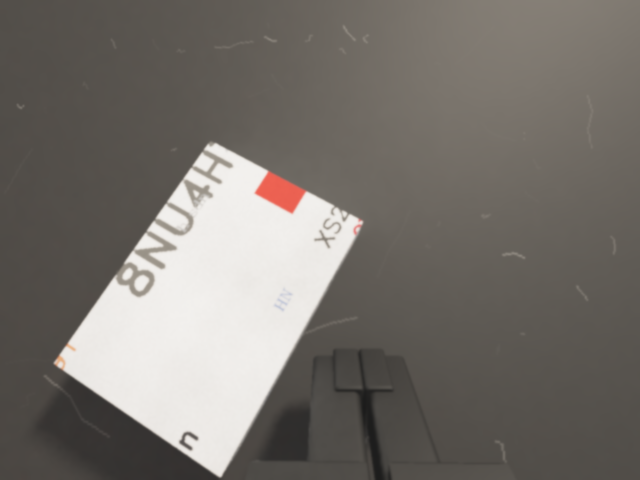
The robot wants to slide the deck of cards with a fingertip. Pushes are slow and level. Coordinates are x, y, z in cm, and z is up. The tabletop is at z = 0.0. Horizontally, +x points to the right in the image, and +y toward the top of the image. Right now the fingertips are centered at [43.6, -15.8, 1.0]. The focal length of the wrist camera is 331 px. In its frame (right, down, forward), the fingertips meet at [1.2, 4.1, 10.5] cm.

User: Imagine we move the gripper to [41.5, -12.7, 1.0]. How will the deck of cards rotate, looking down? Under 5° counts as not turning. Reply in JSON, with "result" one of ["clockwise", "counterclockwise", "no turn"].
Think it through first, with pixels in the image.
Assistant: The push goes from [357, 370] to [293, 271].
In the image, it goes mostly up.
The center of mass is at [223, 291].
The push's line passes right of the center of mass.
Pushing up, right of the center of mass, turns it counterclockwise.
Answer: {"result": "counterclockwise"}

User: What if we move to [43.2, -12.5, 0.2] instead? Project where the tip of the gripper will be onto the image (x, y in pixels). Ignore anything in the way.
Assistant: [343, 269]
